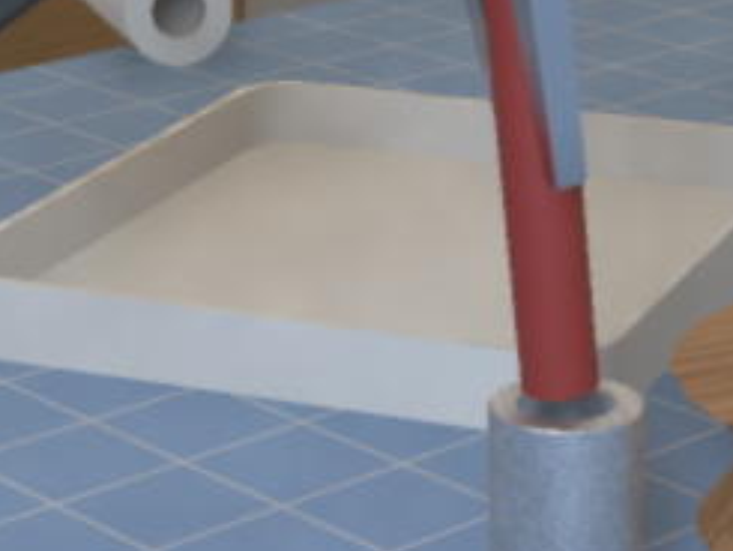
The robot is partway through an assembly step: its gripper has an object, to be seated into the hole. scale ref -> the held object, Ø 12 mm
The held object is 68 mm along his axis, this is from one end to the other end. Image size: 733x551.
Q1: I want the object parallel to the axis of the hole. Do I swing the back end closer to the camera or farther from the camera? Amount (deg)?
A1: Farther, 2 deg
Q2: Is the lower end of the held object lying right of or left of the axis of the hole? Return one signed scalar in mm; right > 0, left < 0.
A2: -1
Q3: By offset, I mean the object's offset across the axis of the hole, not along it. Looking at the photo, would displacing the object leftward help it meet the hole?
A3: No
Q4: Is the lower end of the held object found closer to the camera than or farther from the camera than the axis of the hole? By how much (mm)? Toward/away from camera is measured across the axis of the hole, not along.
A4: Farther, 1 mm
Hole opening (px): x=566, y=402
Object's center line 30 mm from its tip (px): x=543, y=196
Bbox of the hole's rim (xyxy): [520, 385, 612, 419]
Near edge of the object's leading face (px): x=560, y=400
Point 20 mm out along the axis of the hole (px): x=567, y=276
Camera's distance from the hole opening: 44.6 cm
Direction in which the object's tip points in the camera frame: [0.08, 0.89, 0.44]
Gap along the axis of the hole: 2 mm
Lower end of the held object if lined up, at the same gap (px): x=566, y=388
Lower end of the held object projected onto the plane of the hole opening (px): x=560, y=399
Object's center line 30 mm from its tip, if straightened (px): x=561, y=194
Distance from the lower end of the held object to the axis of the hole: 2 mm
